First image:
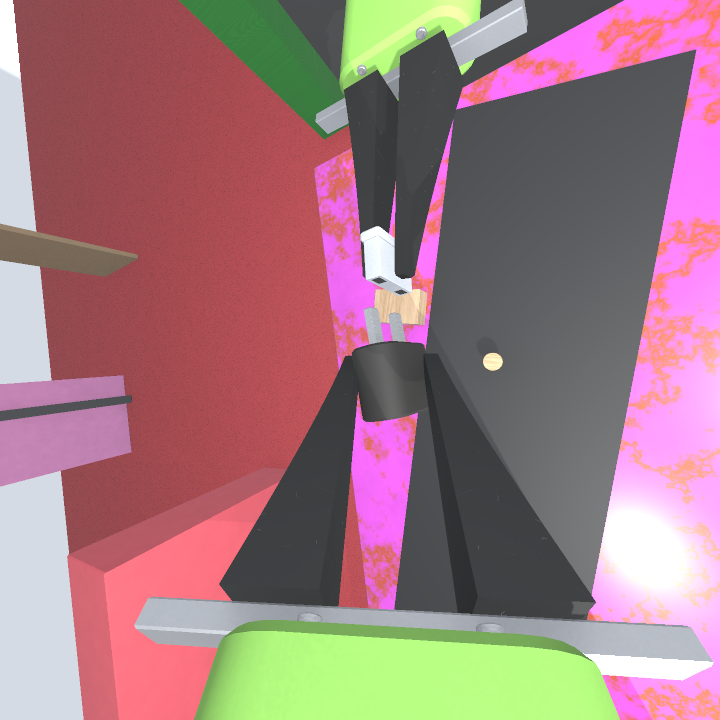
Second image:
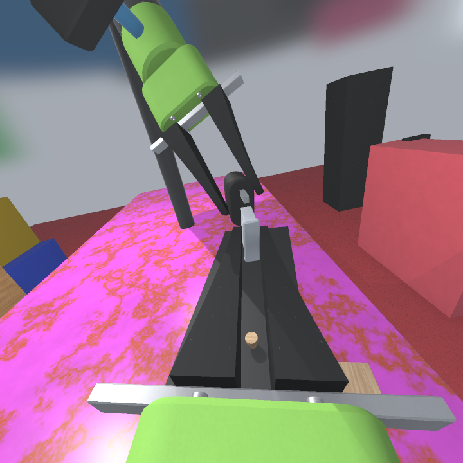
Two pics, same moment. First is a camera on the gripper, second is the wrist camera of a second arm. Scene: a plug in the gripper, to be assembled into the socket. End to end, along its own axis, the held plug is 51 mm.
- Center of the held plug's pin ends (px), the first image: (383, 311)
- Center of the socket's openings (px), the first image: (390, 286)
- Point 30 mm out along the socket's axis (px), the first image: (394, 344)
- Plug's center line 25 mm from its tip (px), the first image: (392, 360)
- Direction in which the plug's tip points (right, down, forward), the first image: [-0.17, -0.98, 0.11]
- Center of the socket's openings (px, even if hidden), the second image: (246, 225)
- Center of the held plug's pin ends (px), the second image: (247, 212)
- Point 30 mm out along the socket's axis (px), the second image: (241, 207)
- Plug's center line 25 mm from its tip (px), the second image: (240, 201)
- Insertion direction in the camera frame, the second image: [0.10, 0.56, -0.82]
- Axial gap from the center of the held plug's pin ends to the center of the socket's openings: 13 mm
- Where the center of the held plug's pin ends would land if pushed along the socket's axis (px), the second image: (250, 220)
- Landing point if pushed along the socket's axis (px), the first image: (381, 286)

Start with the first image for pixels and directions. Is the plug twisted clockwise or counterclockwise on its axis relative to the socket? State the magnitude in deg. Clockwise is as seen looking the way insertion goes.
1 degree counterclockwise

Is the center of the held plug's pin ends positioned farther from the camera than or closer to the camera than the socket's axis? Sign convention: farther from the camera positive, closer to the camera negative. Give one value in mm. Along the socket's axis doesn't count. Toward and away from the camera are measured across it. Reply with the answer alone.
-2

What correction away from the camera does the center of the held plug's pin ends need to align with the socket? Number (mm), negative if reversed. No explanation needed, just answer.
2

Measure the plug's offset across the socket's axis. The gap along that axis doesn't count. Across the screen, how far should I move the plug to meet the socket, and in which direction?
5 mm to the right

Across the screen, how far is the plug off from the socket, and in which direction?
5 mm to the left

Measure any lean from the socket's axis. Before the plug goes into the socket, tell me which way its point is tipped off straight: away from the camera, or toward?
Toward

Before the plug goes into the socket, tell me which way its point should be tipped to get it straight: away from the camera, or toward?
Away

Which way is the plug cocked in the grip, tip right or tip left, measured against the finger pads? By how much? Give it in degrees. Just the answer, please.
9 degrees left

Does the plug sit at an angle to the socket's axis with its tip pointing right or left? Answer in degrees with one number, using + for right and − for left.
-6

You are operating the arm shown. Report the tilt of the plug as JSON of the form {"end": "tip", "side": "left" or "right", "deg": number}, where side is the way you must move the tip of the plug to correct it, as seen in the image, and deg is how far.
{"end": "tip", "side": "right", "deg": 6}

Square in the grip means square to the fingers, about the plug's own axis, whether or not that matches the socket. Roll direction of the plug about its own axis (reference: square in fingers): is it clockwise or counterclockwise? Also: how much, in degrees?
31 degrees counterclockwise

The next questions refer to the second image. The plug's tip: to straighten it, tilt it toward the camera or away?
Away, by 4°.

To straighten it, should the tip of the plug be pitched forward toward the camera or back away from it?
The tip should be pitched back away from the camera.
